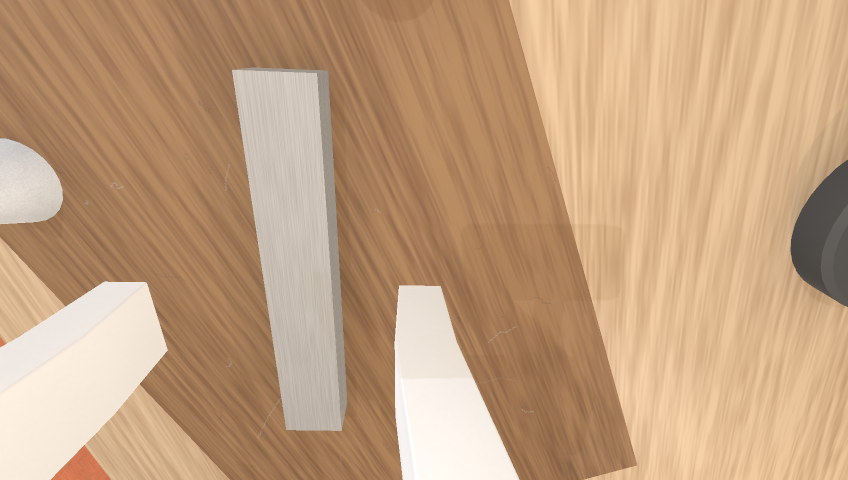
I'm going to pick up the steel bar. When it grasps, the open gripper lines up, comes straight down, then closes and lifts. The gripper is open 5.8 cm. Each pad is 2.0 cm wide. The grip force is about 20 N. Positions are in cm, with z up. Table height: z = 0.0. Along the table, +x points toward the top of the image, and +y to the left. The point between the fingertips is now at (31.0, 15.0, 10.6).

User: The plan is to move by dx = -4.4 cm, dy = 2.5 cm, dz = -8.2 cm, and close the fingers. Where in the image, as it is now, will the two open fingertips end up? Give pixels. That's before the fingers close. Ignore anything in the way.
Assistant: (231, 290) and (356, 291)

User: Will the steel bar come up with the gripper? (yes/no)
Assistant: no
